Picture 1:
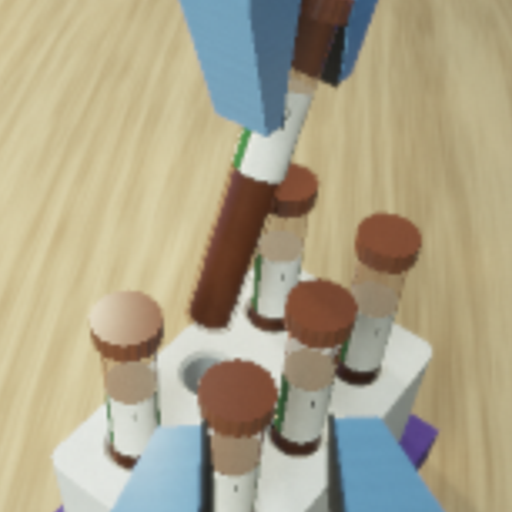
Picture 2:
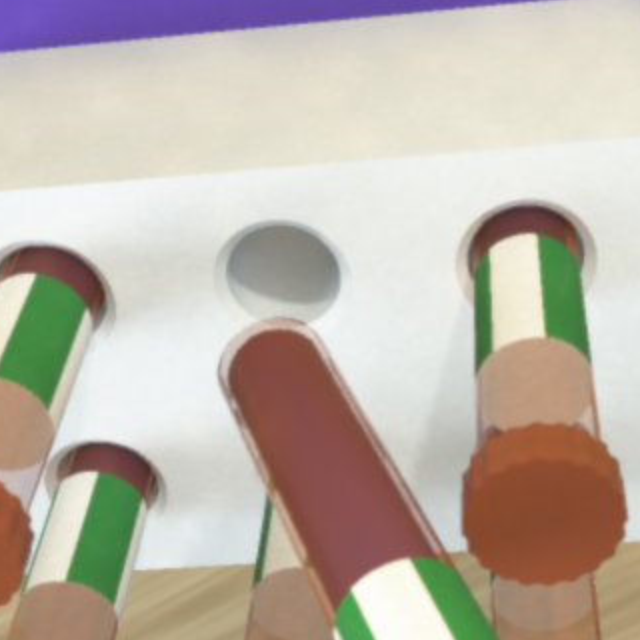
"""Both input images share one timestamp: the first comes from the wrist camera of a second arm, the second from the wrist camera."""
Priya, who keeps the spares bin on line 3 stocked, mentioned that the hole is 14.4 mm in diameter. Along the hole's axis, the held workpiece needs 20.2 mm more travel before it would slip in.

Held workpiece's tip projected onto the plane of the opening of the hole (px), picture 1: x=205, y=369
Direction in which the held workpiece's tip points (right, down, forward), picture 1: [-0.26, 0.77, 0.59]
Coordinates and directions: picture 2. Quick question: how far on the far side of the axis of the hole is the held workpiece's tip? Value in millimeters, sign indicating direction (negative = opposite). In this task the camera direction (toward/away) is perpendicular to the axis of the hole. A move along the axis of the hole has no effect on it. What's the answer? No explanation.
-1.6
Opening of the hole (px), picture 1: x=208, y=373
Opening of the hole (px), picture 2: x=282, y=283
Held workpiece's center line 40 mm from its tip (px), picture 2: x=386, y=586
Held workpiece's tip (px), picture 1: x=207, y=321
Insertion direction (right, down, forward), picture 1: [0.00, 0.60, 0.80]
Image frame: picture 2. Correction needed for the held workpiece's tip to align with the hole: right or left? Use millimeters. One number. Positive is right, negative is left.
-0.2
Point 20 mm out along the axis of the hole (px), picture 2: x=266, y=374
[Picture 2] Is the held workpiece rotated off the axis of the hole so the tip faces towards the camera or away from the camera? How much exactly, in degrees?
Away, 5°
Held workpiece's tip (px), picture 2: x=270, y=363
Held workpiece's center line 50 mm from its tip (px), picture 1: x=266, y=146
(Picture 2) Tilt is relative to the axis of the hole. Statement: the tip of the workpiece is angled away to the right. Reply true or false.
false
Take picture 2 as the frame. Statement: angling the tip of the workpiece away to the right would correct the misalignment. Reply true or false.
true
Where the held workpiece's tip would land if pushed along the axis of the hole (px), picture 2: x=286, y=272
